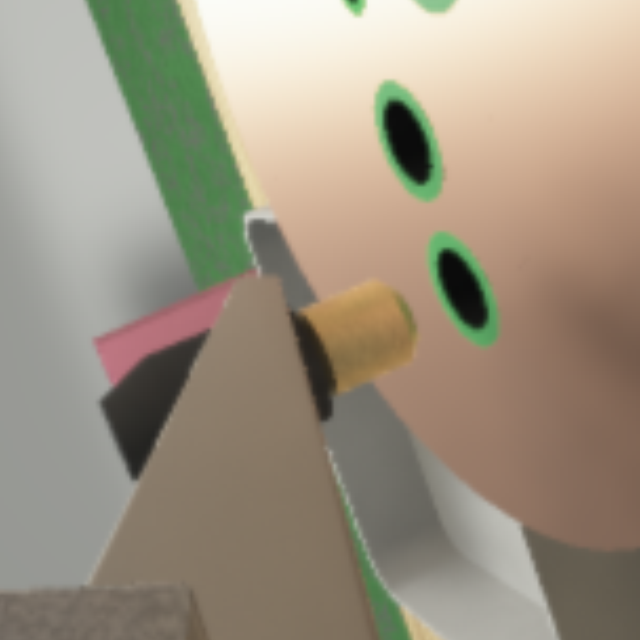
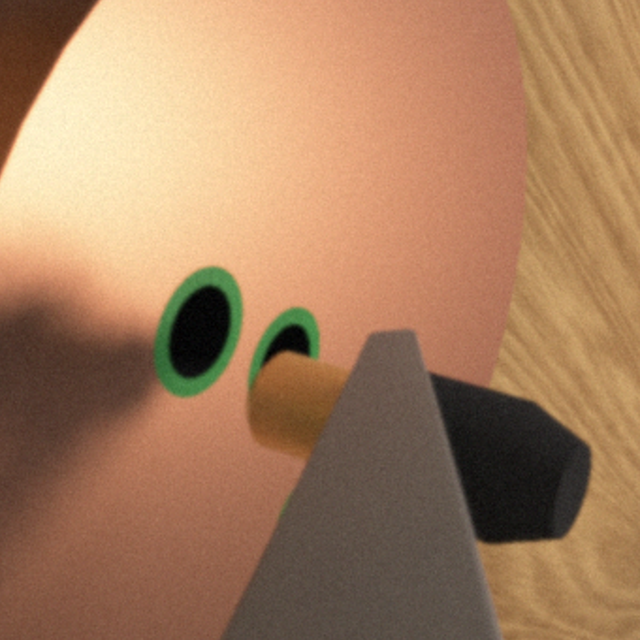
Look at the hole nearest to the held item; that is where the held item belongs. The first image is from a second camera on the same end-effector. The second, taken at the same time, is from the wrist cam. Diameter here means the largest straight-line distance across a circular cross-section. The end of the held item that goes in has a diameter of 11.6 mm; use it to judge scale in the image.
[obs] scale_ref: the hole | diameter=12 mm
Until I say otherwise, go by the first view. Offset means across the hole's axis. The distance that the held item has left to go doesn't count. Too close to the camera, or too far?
Too close.
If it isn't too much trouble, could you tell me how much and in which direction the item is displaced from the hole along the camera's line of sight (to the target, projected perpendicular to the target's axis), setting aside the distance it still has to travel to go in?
5 mm toward the camera
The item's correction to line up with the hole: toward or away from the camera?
Away
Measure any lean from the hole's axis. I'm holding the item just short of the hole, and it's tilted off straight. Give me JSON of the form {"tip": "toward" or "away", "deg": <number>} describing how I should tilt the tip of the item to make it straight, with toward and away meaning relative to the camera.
{"tip": "away", "deg": 2}
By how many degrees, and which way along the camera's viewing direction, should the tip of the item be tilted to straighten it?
2° away from the camera
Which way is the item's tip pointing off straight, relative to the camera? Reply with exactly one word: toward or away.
toward
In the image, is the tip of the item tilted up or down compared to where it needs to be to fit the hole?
down
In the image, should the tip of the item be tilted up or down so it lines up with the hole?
up
